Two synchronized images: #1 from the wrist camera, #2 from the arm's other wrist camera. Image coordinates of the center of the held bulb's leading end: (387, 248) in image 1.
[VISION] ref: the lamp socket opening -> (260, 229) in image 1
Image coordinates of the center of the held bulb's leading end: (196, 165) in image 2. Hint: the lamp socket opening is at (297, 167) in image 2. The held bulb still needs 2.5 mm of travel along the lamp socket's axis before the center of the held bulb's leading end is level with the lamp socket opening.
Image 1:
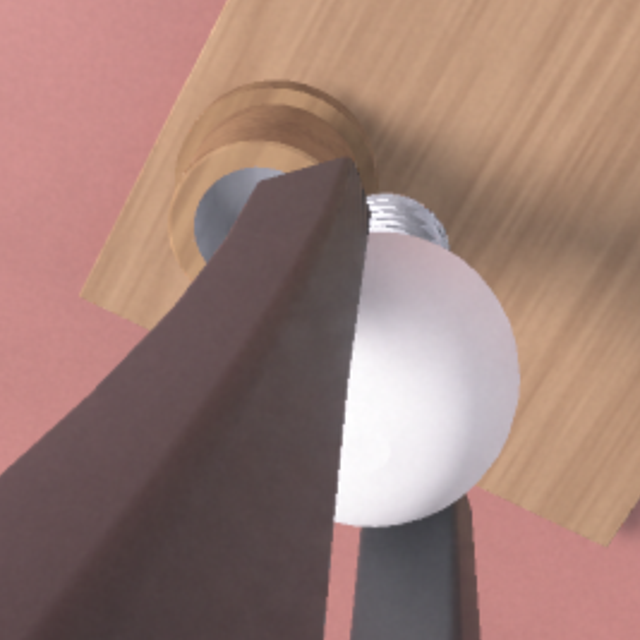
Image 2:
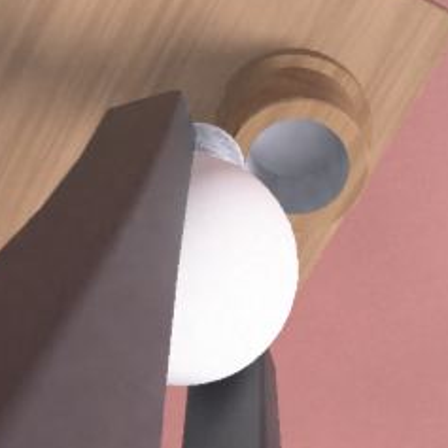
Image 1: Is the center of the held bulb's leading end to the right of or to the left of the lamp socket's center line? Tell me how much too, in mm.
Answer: 14.3 mm right
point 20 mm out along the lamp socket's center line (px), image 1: (234, 304)
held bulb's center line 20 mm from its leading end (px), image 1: (379, 327)
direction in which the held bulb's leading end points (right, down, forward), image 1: [0.00, -0.29, 0.96]
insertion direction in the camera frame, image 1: [0.00, -0.29, 0.96]
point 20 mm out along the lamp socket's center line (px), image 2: (304, 228)
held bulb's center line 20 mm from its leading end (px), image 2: (188, 227)
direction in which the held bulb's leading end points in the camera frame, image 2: [0.00, -0.29, 0.96]
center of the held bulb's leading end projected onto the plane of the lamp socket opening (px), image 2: (197, 158)
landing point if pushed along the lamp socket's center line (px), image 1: (387, 240)

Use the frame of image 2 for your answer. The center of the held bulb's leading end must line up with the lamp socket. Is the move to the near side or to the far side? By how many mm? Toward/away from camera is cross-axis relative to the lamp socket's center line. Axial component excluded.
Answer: 1.2 mm to the far side

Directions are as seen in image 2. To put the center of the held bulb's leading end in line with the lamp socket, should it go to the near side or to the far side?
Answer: far side
